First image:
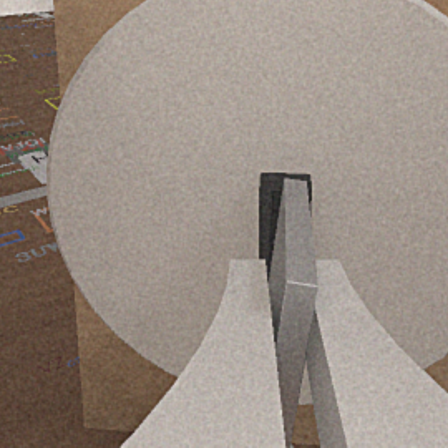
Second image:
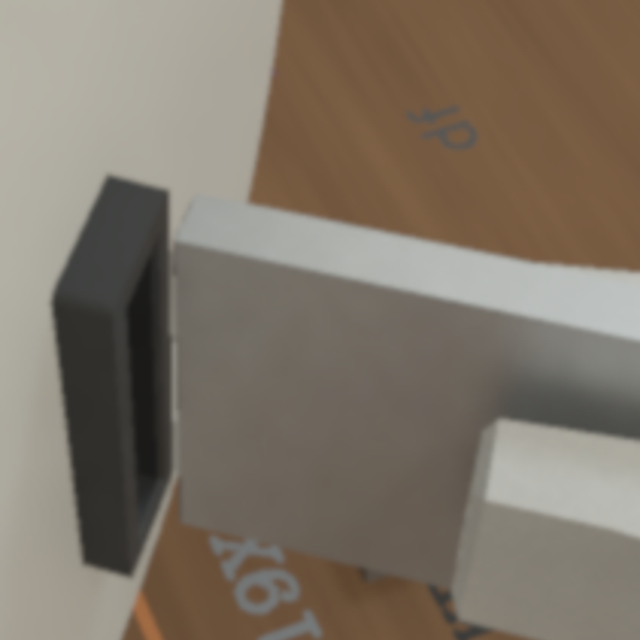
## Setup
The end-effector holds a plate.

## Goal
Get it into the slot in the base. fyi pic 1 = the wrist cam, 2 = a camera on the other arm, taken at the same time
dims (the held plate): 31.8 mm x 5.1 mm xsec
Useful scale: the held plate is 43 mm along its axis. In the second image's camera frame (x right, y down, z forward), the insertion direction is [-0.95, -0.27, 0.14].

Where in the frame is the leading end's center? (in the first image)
(285, 242)

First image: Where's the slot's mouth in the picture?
(283, 255)

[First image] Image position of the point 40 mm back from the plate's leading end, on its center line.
(287, 356)

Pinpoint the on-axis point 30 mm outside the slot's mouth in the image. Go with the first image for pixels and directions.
(283, 340)

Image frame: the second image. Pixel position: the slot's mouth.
(148, 404)

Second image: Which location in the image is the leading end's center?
(185, 372)

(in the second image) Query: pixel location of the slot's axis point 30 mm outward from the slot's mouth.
(510, 502)

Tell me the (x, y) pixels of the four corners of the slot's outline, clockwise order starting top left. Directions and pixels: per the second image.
(156, 242), (163, 480), (141, 537), (128, 307)

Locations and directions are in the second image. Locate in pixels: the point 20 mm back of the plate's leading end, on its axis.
(436, 429)

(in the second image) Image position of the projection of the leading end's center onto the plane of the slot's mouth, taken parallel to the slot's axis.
(147, 361)

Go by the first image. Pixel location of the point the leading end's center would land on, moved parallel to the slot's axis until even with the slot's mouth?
(285, 235)

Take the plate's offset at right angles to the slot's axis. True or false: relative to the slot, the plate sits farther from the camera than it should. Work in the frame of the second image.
False

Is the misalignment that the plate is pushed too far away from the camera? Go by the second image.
No

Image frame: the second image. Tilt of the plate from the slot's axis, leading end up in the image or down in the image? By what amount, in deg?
down, 2°

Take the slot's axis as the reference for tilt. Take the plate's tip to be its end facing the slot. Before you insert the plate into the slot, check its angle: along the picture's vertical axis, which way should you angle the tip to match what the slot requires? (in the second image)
Up

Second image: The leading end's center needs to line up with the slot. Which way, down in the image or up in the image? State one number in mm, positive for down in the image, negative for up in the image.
3.3

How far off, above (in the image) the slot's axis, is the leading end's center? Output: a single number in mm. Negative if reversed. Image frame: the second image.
3.3

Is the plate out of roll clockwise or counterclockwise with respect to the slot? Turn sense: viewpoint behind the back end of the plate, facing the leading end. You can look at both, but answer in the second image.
clockwise

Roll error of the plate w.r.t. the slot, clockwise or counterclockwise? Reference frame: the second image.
clockwise

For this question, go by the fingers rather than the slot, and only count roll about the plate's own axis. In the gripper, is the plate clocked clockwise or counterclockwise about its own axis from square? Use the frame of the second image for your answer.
clockwise
